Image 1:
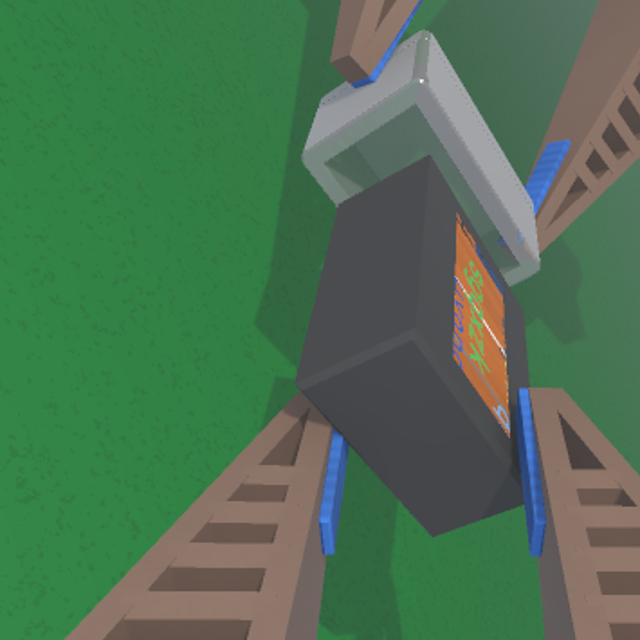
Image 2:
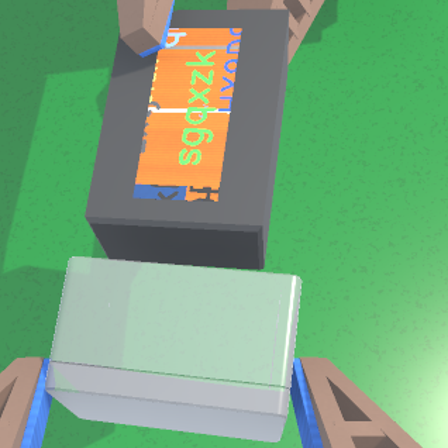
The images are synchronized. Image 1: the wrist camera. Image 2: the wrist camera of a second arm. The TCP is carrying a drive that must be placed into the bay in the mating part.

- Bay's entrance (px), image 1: x=426, y=216
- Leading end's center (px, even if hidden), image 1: x=435, y=257
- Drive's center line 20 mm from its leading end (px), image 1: x=431, y=327
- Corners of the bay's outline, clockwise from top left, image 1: x=323, y=163, x=416, y=103, x=520, y=265, x=435, y=310
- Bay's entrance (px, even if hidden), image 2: x=188, y=293
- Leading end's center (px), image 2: x=177, y=247
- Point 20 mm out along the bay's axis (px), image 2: x=202, y=197
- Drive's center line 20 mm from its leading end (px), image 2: x=191, y=154
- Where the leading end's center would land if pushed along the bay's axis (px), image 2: x=170, y=291
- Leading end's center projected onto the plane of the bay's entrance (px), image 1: x=437, y=230
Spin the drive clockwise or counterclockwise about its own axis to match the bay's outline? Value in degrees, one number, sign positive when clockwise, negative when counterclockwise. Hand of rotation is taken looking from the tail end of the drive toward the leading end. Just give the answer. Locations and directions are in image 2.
-3
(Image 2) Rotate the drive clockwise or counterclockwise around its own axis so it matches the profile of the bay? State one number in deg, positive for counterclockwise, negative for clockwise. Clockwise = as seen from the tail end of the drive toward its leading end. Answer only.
+3
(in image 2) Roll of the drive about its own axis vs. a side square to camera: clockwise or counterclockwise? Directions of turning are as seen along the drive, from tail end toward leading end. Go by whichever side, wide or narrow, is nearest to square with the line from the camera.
Clockwise
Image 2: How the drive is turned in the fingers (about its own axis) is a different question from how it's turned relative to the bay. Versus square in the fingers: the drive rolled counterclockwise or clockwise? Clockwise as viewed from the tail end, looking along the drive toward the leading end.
Counterclockwise
